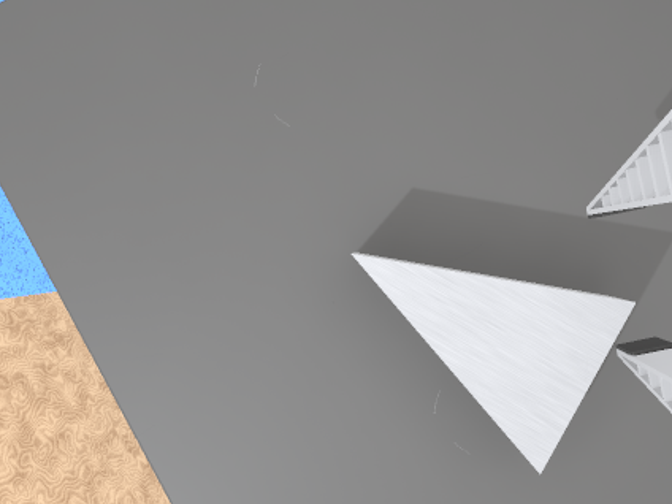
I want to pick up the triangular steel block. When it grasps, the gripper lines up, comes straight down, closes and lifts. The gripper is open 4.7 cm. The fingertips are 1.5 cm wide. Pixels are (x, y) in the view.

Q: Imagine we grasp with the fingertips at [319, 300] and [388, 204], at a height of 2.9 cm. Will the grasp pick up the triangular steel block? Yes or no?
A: No
